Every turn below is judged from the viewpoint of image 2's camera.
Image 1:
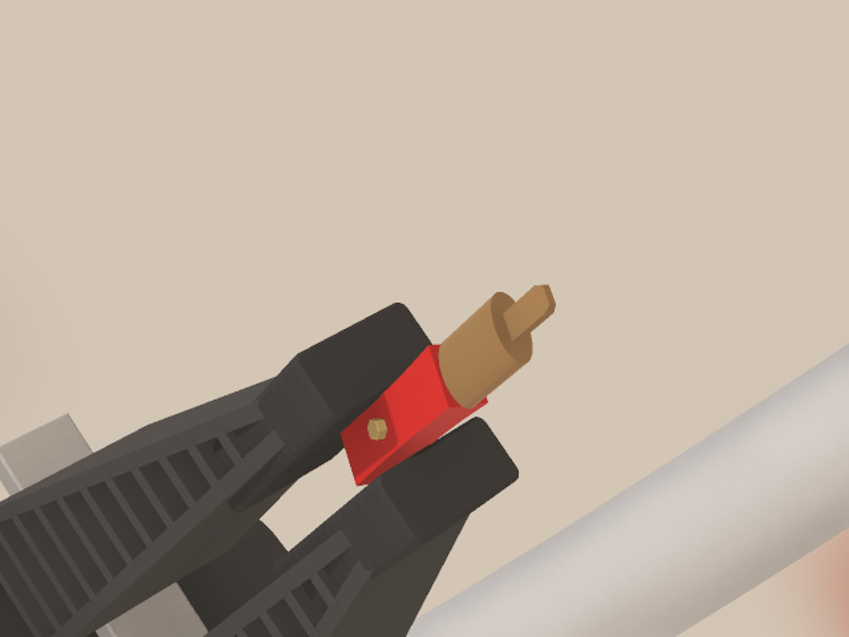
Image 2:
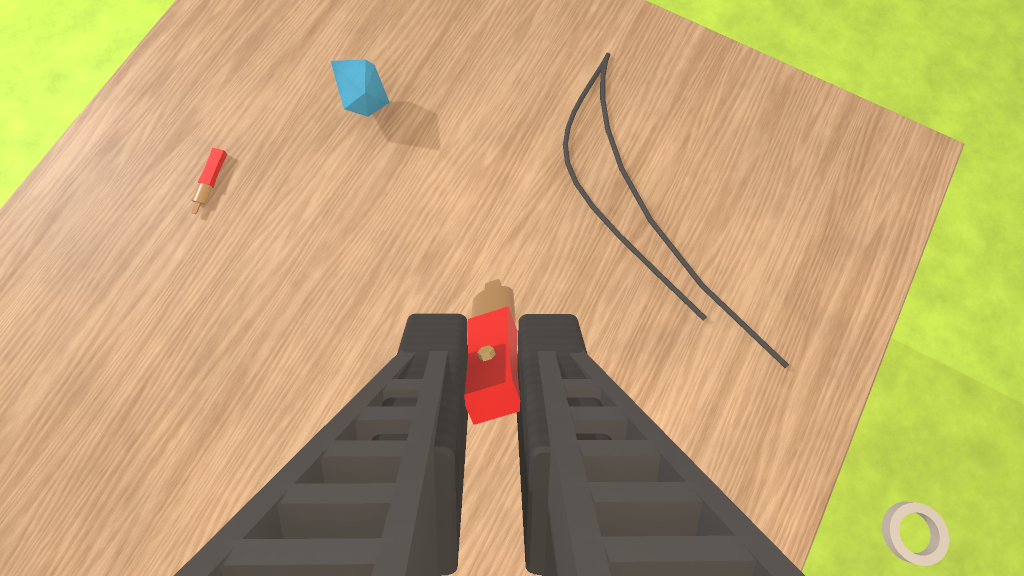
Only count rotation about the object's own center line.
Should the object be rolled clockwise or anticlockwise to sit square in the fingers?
Clockwise
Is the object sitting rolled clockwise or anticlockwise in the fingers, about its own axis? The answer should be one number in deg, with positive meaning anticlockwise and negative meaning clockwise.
20
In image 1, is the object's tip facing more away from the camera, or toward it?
Toward
